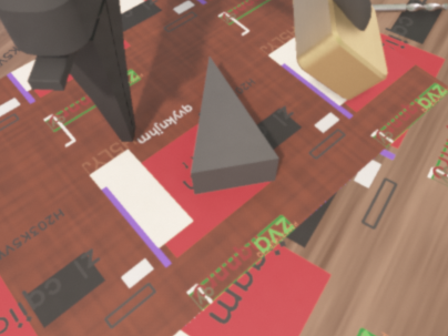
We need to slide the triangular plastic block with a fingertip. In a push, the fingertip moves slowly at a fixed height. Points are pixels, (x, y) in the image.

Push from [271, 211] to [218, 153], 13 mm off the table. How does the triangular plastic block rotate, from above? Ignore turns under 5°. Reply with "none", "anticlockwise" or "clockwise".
clockwise
